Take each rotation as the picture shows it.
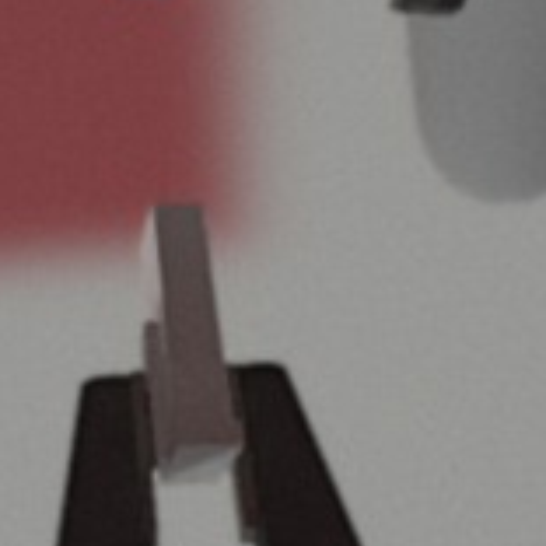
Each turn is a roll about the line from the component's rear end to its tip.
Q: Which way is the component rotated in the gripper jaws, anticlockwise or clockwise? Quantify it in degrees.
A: Clockwise, 10 degrees
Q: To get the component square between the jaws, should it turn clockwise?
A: No
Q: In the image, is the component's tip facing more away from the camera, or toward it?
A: Away
